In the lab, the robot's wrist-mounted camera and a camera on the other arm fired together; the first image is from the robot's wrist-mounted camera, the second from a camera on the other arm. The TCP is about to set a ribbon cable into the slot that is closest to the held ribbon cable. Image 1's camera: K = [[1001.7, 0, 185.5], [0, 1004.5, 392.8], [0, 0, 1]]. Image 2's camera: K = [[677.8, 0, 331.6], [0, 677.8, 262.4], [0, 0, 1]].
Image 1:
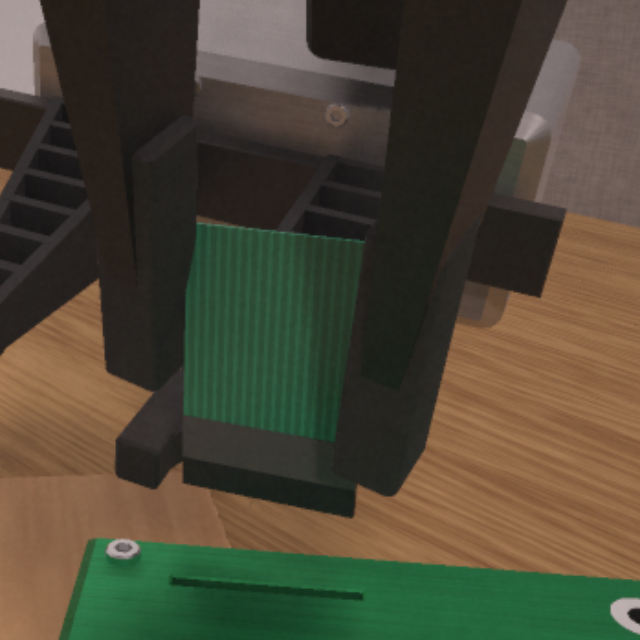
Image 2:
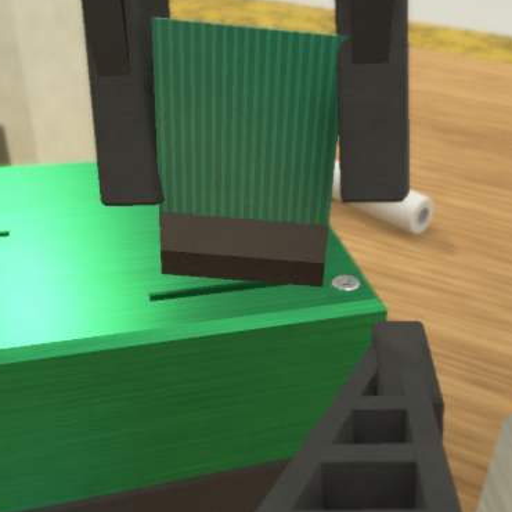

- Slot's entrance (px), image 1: [267, 587]
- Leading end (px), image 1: [266, 498]
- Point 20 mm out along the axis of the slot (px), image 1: [280, 444]
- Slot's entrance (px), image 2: [227, 287]
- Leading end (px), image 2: [242, 278]
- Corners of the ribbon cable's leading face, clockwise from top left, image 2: [163, 270], [322, 283], [322, 287], [161, 274]
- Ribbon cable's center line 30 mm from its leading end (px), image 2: [249, 72]
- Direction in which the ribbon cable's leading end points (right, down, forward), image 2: [-0.09, 0.86, 0.50]
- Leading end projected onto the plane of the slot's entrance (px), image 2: [243, 320]
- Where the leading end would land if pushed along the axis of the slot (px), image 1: [261, 547]
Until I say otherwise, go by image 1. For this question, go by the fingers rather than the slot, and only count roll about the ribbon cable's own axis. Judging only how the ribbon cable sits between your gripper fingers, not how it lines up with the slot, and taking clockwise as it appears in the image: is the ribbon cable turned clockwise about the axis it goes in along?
No
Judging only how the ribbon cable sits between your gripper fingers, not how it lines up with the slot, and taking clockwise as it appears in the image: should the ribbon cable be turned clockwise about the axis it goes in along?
Yes
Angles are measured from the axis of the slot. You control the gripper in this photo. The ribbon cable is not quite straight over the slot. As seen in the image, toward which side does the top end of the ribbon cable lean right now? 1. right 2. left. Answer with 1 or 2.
2
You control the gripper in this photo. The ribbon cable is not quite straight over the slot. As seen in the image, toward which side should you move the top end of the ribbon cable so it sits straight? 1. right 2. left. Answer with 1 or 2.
1
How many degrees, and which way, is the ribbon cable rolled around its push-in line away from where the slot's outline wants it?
18° clockwise.
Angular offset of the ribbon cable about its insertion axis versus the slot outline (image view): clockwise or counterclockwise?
clockwise
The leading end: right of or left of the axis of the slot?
Left
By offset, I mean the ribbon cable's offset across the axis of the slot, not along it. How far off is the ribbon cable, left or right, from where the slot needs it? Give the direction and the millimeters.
1.2 mm left
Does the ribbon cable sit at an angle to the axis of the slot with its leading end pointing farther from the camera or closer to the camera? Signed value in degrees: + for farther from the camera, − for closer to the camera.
0
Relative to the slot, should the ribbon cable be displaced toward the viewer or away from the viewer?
Toward the viewer
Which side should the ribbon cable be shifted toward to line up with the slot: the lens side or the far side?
the lens side
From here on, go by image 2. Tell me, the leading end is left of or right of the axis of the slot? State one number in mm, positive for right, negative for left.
+2.4
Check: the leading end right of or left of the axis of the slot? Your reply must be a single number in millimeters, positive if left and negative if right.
-2.4
